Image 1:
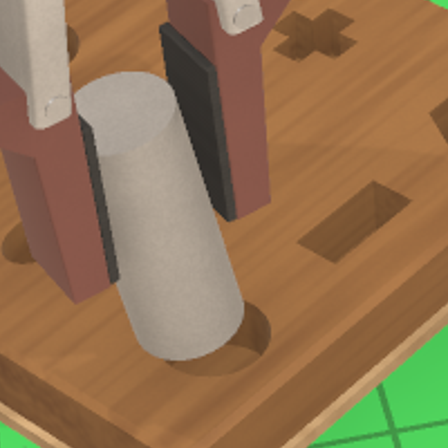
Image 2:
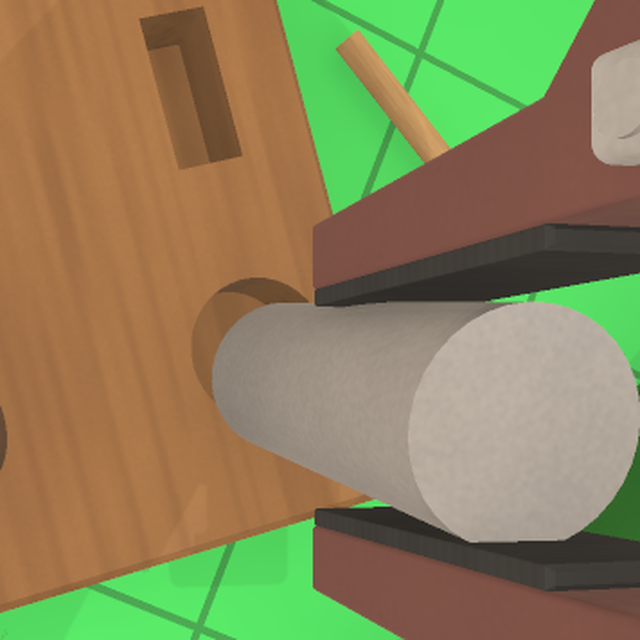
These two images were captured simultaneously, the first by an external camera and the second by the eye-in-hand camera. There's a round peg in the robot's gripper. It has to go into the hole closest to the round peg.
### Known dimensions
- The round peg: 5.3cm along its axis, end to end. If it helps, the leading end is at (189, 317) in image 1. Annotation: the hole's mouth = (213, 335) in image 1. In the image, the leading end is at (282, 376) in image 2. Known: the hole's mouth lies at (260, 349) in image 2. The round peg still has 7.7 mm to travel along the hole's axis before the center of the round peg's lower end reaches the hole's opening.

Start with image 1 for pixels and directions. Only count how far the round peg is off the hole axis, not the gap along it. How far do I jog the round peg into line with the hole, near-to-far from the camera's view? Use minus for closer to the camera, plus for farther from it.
+2 mm

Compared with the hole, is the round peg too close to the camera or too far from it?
Too close

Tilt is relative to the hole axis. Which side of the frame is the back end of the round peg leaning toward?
Left

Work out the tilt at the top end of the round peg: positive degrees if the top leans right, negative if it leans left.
-8.7°

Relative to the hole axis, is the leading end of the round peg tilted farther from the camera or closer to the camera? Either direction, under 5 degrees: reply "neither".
neither

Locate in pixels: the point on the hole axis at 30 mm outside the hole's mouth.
(199, 216)

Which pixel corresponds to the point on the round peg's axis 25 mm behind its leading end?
(156, 224)

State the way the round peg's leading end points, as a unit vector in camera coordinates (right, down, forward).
[0.19, 0.73, 0.65]

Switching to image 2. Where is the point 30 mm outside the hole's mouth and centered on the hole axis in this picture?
(357, 321)

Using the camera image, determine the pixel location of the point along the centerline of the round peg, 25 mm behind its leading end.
(365, 394)

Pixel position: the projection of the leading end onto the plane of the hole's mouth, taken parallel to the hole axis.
(261, 380)

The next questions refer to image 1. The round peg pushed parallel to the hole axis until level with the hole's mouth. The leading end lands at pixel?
(192, 347)
